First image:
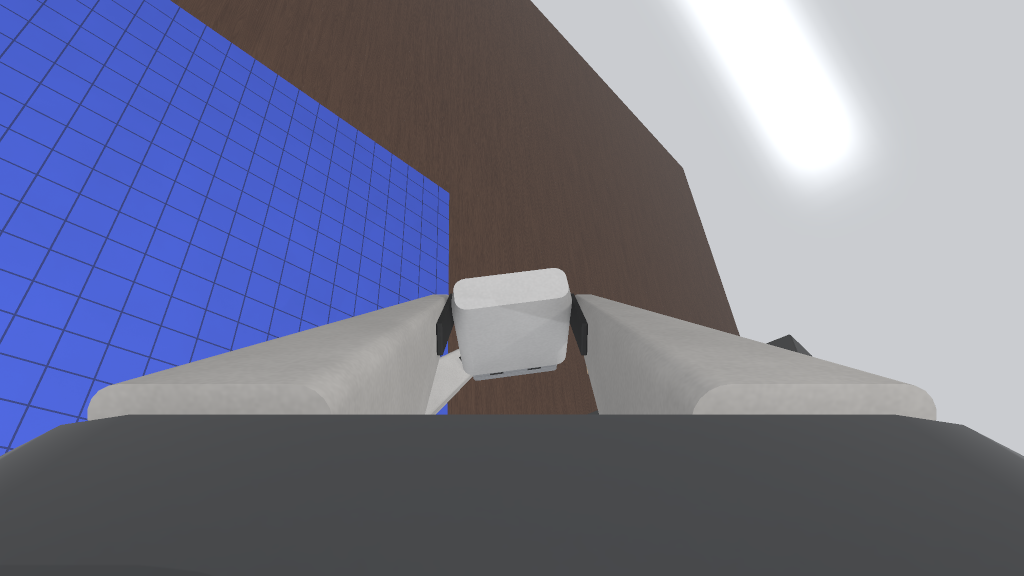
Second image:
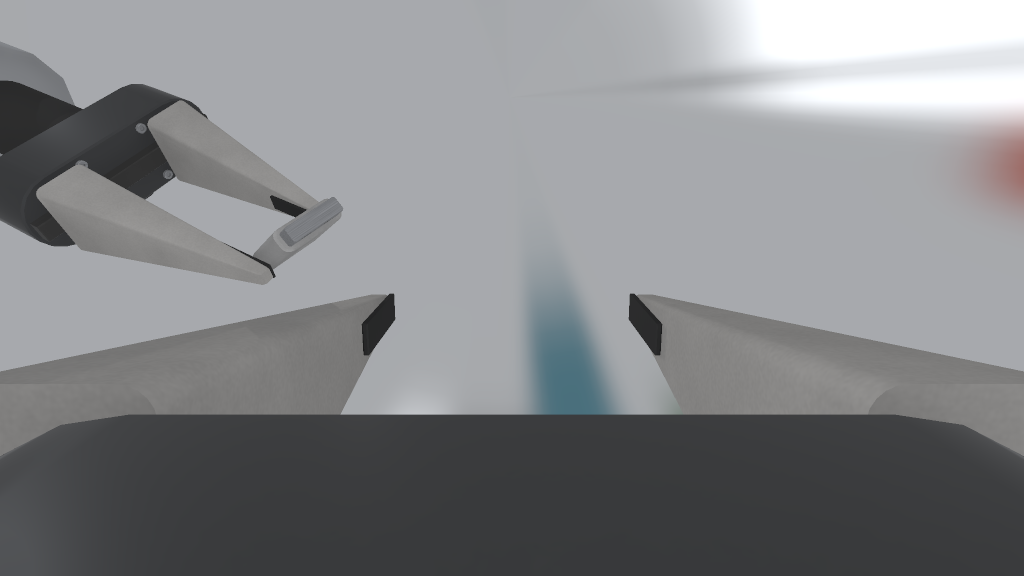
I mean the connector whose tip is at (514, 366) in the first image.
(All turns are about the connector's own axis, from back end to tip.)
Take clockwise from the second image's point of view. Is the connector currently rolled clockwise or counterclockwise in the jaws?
Clockwise
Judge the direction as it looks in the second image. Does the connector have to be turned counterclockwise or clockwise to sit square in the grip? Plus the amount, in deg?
Counterclockwise, 8 degrees
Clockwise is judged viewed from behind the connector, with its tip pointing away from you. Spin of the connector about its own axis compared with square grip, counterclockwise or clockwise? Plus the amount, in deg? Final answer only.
Counterclockwise, 8 degrees
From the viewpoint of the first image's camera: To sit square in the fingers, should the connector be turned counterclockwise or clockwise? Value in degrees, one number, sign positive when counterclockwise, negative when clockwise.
-8
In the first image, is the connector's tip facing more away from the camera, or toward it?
Away
